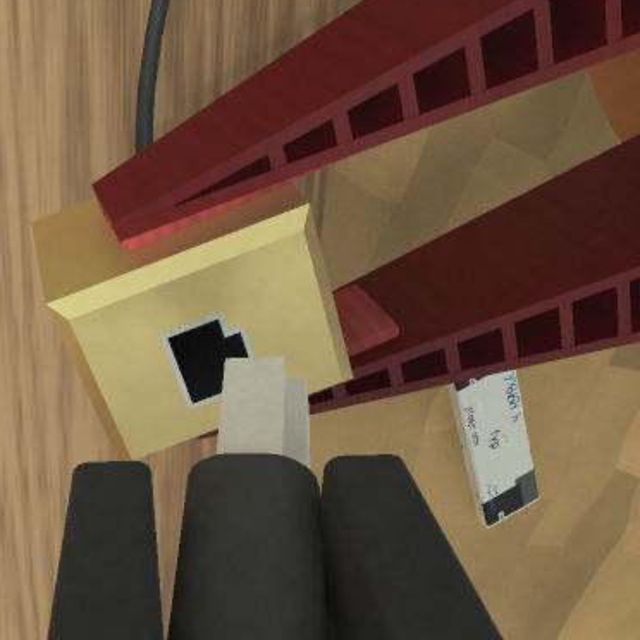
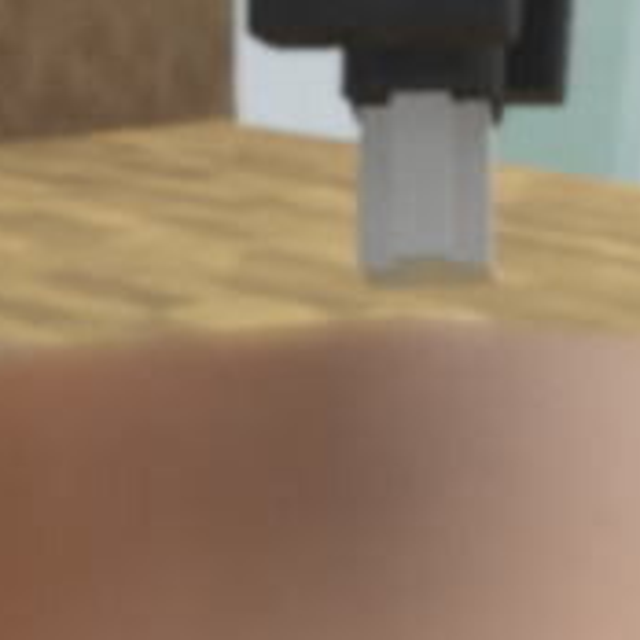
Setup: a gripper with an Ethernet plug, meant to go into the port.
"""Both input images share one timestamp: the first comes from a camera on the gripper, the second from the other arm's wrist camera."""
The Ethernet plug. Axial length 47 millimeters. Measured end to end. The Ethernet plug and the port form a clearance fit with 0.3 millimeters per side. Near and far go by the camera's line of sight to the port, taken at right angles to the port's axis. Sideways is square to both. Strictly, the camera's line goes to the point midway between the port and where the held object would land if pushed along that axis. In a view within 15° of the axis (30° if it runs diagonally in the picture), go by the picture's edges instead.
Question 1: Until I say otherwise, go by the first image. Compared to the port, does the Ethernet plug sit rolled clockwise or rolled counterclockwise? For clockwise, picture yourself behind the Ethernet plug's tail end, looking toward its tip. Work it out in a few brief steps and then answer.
Across its tip, its midline runs from (222, 393) to (297, 392)
Matched to the port, that would run from (223, 396) to (297, 388)
So it's rolled about 7° clockwise
Answer: clockwise

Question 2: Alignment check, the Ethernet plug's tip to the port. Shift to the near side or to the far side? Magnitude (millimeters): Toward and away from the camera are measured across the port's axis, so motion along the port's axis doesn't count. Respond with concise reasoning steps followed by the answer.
The first image: tip at (259, 392), port at (205, 362)
The second image: tip at (426, 277), port at (390, 408)
Let g be the gap along the axis, d the offset away from the first image's camera, and s the offset to the right in the first image
s ≈ 4.6 mm
In the first image it looks 5.7 mm out along the axis: 0.64 g + 0.76 d - 0.02 s = 5.7
In the second image it looks 11.7 mm out along the axis: 0.99 g - 0.01 d - 0.17 s = 11.7
Solving: g = 12.6 mm, d = -3.0 mm
Answer: 3.0 mm to the far side

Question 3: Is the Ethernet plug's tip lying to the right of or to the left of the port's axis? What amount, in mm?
4.6 mm right

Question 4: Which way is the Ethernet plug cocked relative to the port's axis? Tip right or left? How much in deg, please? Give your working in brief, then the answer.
Tip at (259, 392)
20 mm back along its center line: (253, 536)
If it were straight, that would be at (324, 522)
The difference has a component of 71.2 px left
At about 10.16 px/mm, that's 71.2 / 10.16 = 7.0 mm
Its tail end leans asin(7.0 / 20) = 20° that way, so its tip points right
Answer: 20° right
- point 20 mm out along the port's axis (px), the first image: (251, 468)
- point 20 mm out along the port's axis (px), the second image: (389, 192)
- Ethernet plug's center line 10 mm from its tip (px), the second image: (426, 169)
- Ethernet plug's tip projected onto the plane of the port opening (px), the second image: (426, 416)
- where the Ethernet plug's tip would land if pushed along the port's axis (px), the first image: (229, 332)
